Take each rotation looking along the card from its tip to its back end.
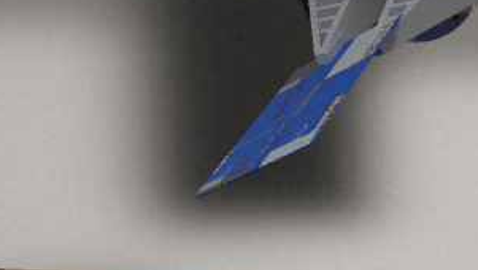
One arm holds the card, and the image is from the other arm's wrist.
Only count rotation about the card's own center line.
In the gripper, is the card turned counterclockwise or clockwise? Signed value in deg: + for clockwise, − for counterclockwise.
-17
